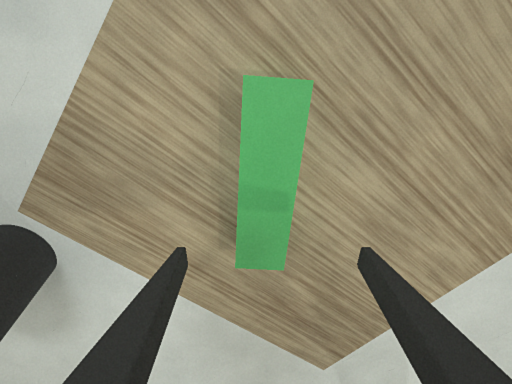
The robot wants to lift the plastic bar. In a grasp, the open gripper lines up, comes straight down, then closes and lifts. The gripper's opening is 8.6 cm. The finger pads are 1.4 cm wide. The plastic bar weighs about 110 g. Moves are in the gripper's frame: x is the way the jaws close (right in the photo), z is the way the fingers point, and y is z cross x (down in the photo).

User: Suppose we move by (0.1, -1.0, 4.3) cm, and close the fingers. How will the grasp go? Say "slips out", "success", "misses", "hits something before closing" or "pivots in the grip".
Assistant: misses

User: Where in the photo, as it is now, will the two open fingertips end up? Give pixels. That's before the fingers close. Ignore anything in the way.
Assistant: (202, 199) and (336, 199)

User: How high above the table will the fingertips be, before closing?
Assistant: 2.9 cm
